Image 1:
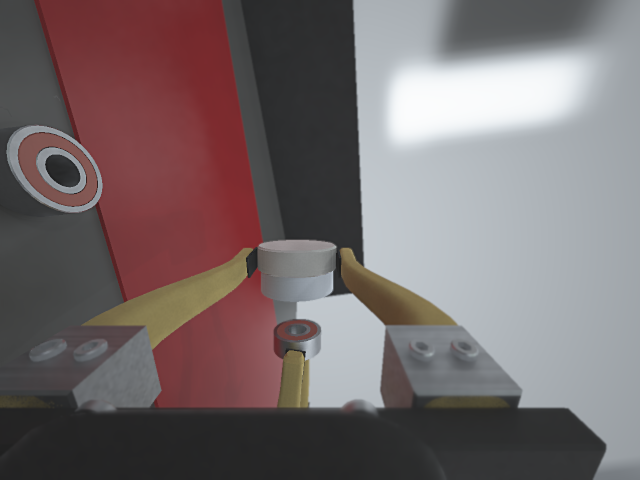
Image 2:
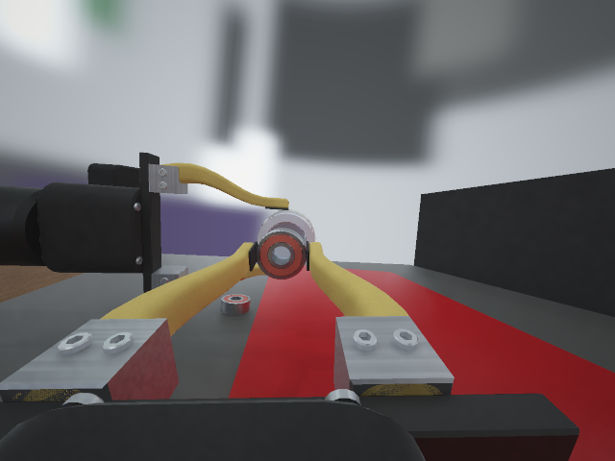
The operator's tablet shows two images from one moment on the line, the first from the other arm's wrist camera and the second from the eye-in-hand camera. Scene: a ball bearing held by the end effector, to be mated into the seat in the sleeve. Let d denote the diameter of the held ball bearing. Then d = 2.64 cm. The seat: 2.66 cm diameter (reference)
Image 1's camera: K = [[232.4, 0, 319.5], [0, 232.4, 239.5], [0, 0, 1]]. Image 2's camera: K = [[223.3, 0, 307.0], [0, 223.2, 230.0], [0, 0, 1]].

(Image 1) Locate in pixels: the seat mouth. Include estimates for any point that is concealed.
(297,288)

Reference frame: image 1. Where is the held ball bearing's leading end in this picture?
(297,329)

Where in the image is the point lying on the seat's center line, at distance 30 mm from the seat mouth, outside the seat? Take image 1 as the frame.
(297,340)

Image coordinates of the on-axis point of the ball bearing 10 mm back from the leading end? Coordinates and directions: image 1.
(297,346)

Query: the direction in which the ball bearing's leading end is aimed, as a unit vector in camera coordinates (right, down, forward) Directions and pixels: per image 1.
[0.00, -0.99, -0.11]

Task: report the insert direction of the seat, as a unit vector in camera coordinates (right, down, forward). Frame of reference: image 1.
[0.01, -0.99, -0.12]

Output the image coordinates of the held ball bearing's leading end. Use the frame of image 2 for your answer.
(283,250)

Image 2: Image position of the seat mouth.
(285,242)

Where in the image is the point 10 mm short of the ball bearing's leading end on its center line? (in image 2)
(281,255)

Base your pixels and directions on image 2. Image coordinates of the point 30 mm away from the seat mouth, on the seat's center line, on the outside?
(281,253)

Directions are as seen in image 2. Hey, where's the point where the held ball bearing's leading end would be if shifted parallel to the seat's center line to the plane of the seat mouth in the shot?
(286,242)

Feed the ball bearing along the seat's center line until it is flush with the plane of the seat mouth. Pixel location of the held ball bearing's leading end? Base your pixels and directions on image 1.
(297,288)

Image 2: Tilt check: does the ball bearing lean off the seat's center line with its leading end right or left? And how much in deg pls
0°
